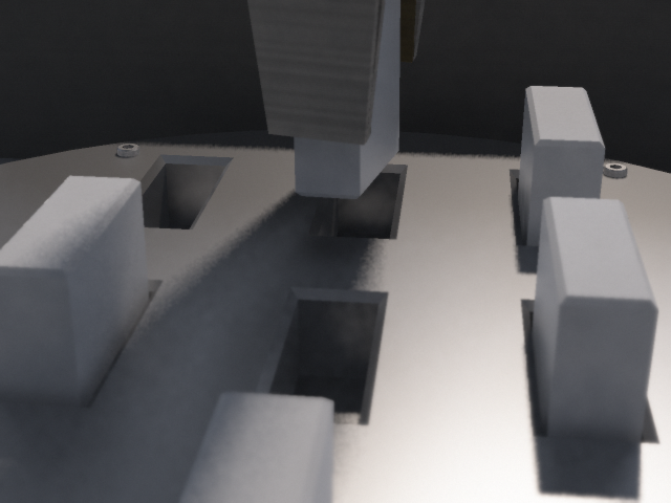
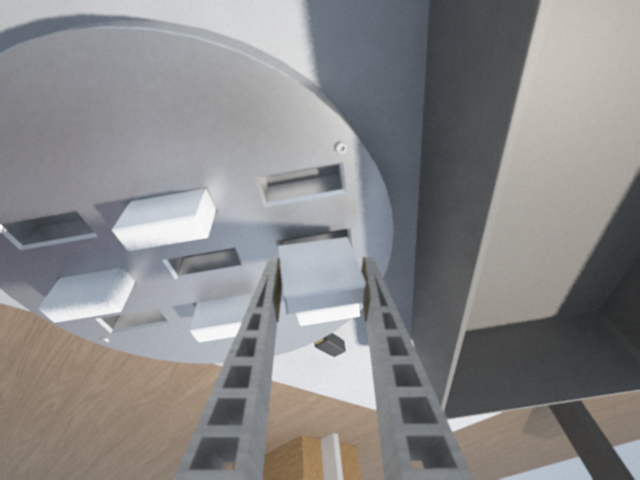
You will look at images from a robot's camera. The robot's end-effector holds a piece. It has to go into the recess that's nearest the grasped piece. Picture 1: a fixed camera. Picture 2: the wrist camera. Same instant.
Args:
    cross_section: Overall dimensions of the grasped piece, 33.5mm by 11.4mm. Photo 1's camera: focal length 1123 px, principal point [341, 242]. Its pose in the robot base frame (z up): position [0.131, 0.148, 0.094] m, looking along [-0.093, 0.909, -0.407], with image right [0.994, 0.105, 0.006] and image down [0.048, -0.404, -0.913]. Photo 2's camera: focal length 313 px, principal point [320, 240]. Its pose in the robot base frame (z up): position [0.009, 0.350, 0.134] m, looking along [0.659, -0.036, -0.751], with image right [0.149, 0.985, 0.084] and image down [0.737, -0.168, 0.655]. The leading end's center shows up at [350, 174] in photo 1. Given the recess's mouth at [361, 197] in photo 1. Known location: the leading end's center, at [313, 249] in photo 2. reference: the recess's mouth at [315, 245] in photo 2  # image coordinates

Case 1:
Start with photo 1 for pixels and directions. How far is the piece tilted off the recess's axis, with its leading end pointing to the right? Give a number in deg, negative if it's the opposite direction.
+0.9
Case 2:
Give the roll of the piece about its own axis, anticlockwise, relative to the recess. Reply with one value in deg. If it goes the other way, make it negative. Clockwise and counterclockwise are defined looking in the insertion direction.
-8.0
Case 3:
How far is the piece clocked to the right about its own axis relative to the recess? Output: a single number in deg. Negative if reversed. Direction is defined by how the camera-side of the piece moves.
-8.0
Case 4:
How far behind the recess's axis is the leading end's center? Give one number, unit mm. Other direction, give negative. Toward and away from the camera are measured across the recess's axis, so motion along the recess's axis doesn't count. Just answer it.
-1
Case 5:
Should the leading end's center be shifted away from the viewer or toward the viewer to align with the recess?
away
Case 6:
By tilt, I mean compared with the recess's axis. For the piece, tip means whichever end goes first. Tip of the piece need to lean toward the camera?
No
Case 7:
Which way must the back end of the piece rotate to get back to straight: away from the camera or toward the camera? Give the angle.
Toward the camera, 5.7°
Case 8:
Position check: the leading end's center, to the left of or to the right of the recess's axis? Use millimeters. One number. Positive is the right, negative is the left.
-2
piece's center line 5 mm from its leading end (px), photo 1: [350, 147]
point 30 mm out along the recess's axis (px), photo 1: [363, 38]
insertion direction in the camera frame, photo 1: [-0.01, 0.91, 0.41]
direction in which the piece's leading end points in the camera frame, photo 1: [0.01, 0.95, 0.31]
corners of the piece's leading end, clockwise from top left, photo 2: [279, 245], [345, 237], [344, 252], [281, 260]
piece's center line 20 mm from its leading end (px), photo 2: [320, 278]
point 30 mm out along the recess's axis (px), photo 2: [320, 291]
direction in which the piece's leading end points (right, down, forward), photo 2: [-0.18, -0.62, 0.77]
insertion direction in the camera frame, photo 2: [-0.08, -0.65, 0.75]
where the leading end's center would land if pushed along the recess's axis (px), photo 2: [312, 242]
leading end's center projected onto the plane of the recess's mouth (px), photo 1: [350, 198]
